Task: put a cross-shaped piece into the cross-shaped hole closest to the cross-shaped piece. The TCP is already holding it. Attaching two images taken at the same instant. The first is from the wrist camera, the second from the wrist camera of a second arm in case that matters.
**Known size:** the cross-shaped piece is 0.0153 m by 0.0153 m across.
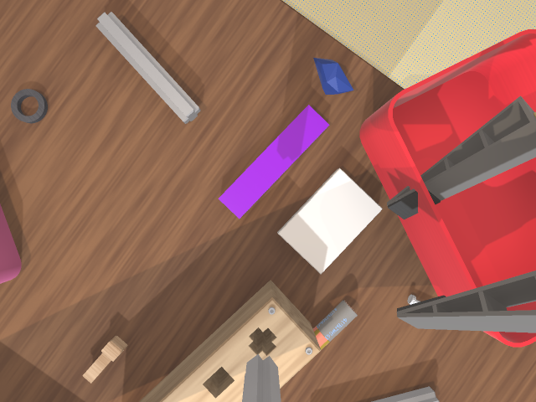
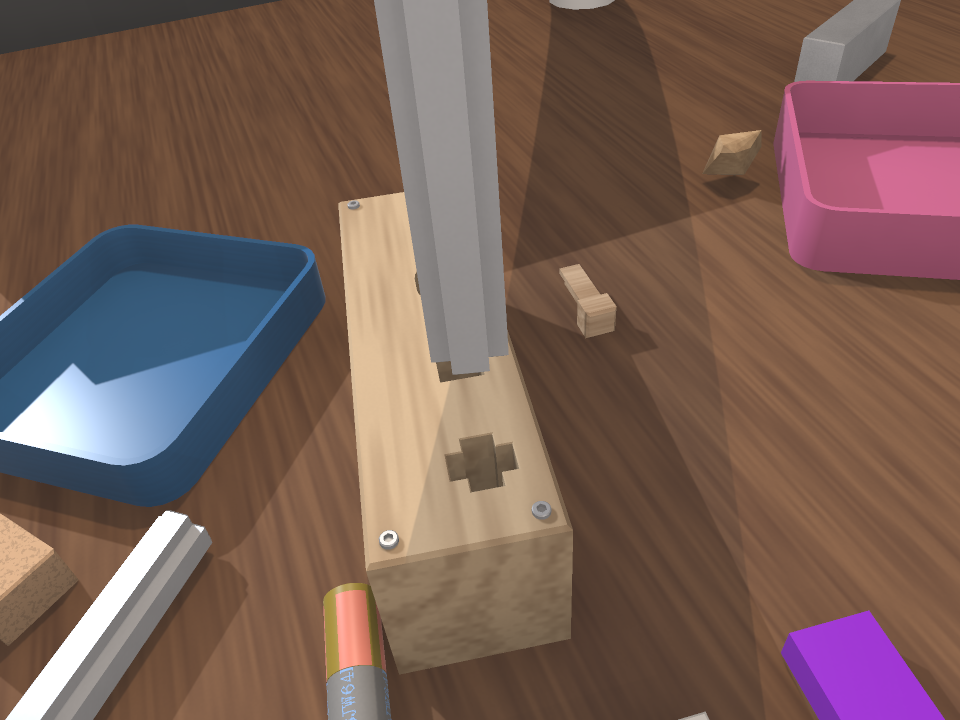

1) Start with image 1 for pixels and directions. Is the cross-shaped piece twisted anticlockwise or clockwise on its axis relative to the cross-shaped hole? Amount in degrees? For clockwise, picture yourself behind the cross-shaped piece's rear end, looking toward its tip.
6° clockwise
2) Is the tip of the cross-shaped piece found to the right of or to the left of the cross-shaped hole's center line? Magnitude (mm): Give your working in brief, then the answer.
Tip at (261, 369), cross-shaped hole at (262, 341)
Gap along the axis ≈ 33.9 mm
Pushed straight in, it lands at (261, 342)
Its miss has a component of 0.9 px to the left
Scale that way ≈ 1.65 px/mm
Offset = 0.9 / 1.65 = 0.5 mm
So: 0.5 mm left
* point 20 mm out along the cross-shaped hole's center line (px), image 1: (262, 356)
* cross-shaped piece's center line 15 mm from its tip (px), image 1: (261, 385)
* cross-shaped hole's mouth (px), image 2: (482, 461)
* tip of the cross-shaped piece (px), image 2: (469, 349)
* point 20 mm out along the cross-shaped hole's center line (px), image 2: (475, 400)
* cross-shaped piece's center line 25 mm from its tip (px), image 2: (457, 245)
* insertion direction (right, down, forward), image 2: [0.07, 0.73, 0.67]
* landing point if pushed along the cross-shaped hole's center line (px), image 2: (481, 458)
